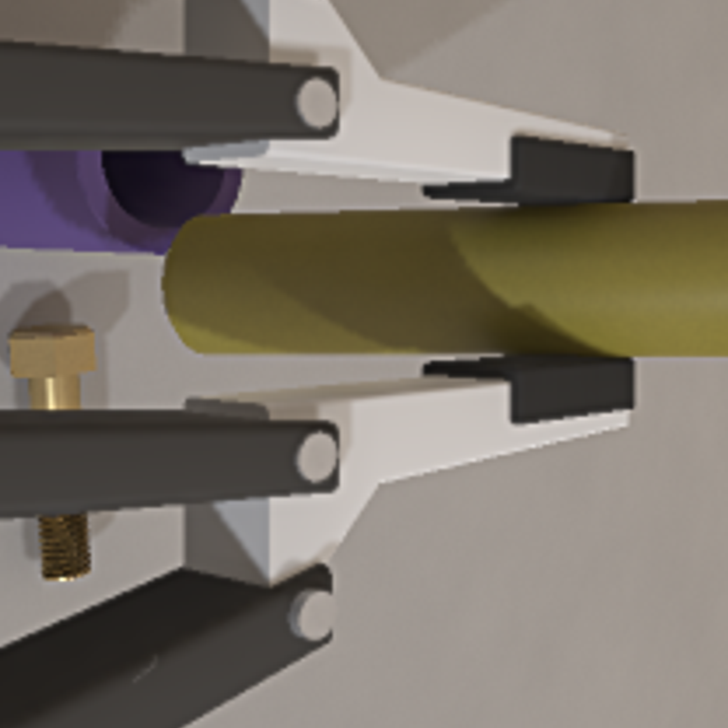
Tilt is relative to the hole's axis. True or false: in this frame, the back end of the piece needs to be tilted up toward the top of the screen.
False
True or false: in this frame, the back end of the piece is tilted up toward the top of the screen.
True
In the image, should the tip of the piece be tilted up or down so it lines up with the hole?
up
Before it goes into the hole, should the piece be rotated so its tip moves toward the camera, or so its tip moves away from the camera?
It should be rotated so its tip moves away from the camera.
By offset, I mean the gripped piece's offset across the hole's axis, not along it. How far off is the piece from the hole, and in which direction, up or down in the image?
18.8 mm down
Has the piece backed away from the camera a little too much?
No
